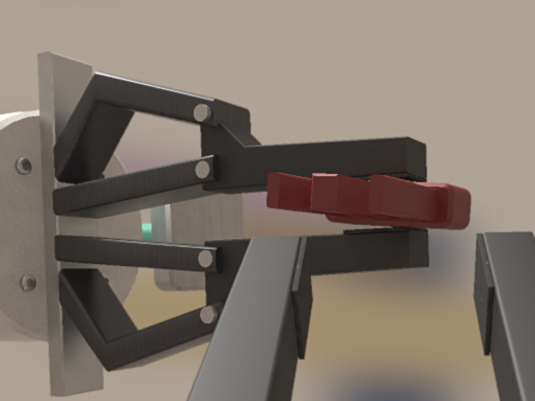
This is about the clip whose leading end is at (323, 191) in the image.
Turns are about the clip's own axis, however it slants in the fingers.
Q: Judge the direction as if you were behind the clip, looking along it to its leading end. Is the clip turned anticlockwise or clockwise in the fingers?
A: anticlockwise
